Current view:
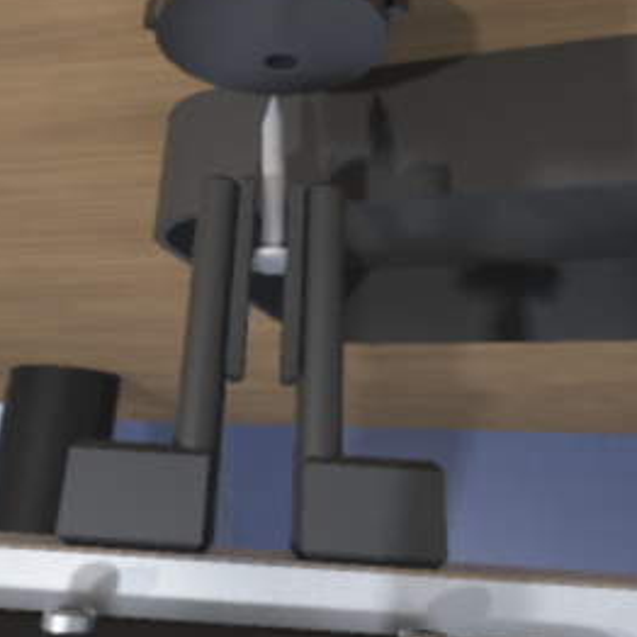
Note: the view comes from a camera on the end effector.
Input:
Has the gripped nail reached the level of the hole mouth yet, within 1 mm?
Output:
no
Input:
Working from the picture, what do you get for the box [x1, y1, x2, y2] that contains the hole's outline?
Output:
[264, 55, 298, 72]
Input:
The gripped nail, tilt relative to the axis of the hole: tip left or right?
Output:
left
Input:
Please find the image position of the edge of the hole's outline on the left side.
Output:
(264, 63)
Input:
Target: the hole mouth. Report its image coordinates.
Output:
(281, 64)
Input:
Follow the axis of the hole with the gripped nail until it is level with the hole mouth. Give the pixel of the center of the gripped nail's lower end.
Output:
(275, 67)
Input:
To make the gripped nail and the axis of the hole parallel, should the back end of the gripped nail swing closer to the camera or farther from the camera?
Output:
farther
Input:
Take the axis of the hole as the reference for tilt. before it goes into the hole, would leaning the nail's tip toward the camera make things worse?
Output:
no
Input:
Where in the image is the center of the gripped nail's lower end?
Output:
(274, 96)
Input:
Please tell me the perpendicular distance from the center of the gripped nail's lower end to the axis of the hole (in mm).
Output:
1.4
